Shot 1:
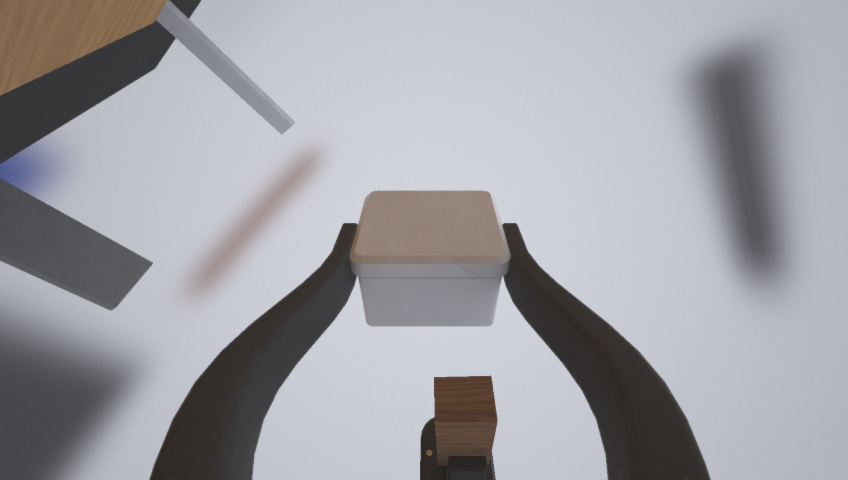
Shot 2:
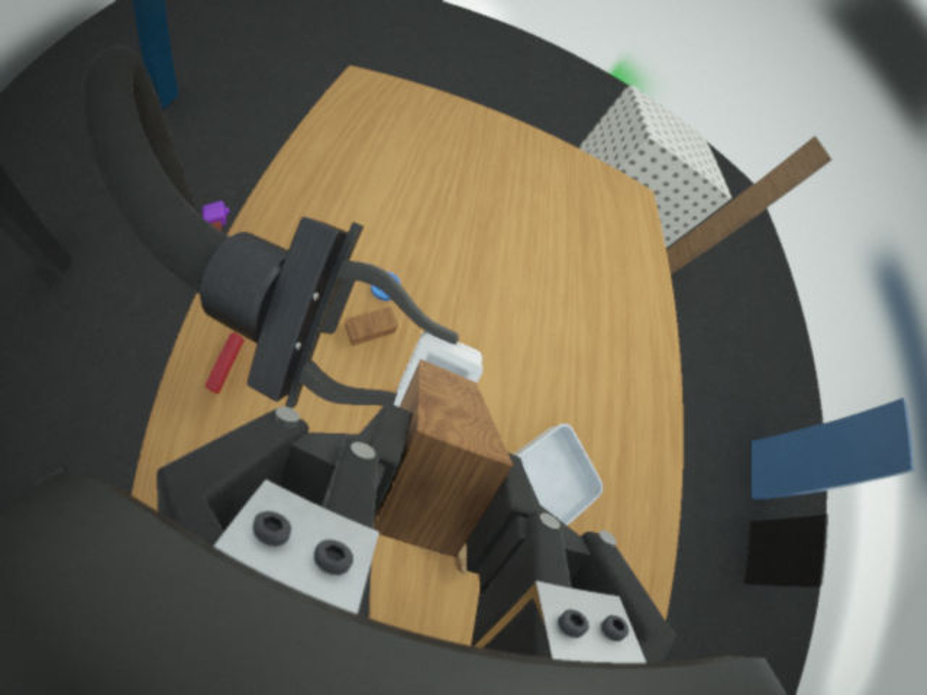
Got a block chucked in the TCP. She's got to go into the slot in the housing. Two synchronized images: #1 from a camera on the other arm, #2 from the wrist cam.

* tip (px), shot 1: (464, 397)
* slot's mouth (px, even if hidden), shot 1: (430, 287)
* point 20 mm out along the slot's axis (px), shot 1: (430, 320)
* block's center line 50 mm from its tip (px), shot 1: (462, 436)
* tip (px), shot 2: (432, 405)
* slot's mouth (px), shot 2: (437, 389)
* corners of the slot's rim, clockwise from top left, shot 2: (428, 354), (469, 373), (445, 421), (405, 404)
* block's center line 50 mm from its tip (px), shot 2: (436, 473)
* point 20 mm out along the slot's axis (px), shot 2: (435, 401)
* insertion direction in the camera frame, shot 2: [-0.02, -0.23, 0.97]
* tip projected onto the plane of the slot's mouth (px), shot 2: (438, 357)
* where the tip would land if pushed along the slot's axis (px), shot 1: (475, 300)
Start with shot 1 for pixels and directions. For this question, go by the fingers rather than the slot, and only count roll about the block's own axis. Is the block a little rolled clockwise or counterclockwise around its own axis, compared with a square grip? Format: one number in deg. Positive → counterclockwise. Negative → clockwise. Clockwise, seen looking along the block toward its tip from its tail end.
0
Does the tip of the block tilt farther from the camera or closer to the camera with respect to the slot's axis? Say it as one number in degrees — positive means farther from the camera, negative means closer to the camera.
-3
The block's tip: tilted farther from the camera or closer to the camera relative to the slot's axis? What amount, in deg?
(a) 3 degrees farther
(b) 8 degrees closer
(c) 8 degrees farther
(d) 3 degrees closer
d
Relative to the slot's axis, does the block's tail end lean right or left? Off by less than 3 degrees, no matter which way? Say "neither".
neither
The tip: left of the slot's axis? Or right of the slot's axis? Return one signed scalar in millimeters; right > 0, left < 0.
18
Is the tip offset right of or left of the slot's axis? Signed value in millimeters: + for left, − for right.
-18
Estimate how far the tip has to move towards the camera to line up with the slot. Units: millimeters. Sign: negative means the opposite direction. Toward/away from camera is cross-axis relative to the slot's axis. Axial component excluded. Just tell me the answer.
-6
